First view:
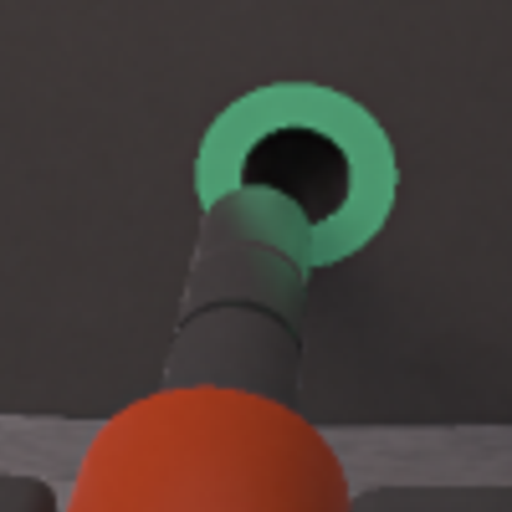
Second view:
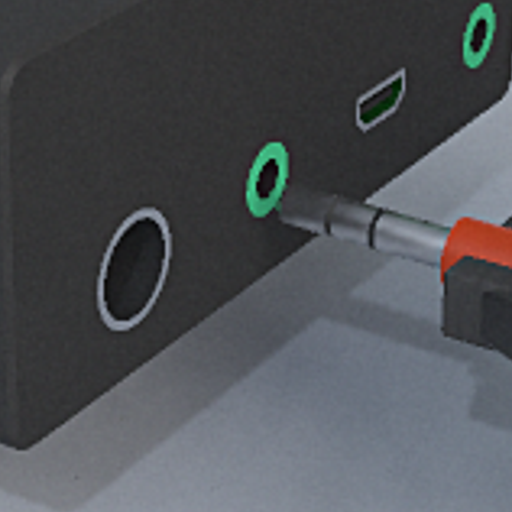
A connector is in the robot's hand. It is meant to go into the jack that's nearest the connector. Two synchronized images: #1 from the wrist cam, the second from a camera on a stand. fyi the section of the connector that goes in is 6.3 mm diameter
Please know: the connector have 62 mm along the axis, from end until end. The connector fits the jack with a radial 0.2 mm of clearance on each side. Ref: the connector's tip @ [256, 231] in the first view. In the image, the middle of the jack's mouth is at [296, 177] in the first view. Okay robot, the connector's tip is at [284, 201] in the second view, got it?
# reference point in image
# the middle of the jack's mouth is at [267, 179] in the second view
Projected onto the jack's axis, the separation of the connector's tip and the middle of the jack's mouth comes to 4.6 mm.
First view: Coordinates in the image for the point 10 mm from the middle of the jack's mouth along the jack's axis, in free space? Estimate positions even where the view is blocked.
[289, 240]
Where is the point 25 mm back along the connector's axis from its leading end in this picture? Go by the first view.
[222, 443]
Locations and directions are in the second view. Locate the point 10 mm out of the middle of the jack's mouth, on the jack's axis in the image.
[322, 195]
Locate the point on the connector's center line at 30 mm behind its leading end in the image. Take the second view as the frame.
[457, 251]
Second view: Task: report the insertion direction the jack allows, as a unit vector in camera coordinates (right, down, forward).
[-0.85, -0.26, 0.45]
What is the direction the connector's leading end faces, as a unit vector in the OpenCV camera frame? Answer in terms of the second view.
[-0.85, -0.26, 0.45]
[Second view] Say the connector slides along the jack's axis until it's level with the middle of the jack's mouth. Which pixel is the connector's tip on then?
[259, 194]
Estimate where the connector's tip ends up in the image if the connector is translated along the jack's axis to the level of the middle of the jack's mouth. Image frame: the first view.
[261, 203]
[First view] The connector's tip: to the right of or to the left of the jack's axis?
left
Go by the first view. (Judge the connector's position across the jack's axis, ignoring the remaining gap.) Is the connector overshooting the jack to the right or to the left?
left
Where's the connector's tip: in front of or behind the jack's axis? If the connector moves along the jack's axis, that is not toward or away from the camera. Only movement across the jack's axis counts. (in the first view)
behind
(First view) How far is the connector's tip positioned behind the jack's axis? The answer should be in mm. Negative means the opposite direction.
2.0
